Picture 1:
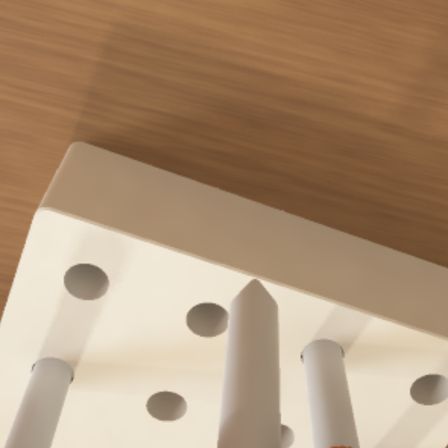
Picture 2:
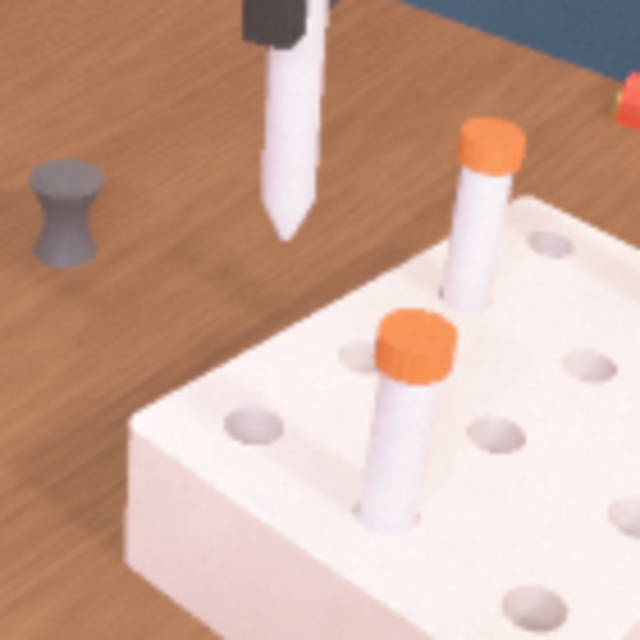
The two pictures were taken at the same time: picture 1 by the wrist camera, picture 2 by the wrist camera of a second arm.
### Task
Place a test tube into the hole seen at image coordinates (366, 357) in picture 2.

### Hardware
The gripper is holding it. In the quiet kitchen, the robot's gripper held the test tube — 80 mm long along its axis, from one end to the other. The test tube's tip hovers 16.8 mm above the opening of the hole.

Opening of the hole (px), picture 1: [207, 320]
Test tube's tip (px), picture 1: [254, 283]
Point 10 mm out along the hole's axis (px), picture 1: [206, 344]
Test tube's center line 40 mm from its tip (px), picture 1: [250, 408]
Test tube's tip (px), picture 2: [285, 236]
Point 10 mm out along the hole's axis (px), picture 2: [371, 321]
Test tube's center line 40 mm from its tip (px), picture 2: [294, 80]
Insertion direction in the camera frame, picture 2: [-0.09, 0.86, 0.51]
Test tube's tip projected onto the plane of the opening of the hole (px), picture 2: [279, 296]
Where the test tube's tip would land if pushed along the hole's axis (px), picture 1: [253, 244]
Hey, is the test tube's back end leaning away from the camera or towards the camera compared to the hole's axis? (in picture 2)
Towards
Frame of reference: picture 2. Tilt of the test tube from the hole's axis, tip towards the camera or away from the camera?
Away
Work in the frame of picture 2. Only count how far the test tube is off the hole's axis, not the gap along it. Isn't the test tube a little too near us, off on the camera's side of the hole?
No
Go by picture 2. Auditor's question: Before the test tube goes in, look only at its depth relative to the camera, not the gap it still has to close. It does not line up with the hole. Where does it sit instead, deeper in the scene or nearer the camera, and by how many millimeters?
Deeper in the scene, 19 mm
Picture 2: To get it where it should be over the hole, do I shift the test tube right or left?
right
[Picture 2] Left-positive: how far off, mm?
21 mm
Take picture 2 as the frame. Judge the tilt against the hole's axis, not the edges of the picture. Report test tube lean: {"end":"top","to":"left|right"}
{"end":"top","to":"left"}
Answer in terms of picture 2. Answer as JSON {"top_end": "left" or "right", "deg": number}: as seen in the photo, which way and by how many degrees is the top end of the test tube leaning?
{"top_end": "left", "deg": 2}
